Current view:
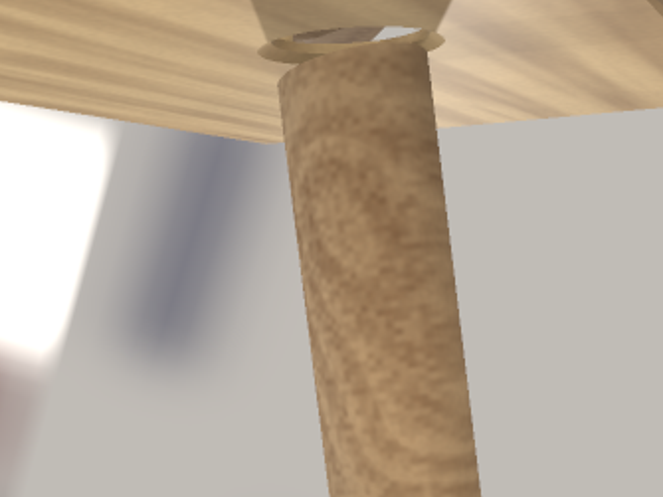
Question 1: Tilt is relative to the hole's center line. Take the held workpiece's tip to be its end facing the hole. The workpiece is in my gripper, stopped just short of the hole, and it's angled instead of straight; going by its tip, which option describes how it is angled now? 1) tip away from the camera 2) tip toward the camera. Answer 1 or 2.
1

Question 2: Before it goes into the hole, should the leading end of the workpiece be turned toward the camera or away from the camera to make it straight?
toward

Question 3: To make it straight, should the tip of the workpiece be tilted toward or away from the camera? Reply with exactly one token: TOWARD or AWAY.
TOWARD

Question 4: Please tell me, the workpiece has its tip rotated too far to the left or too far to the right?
Too far to the left.

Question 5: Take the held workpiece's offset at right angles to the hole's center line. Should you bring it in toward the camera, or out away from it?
In toward the camera
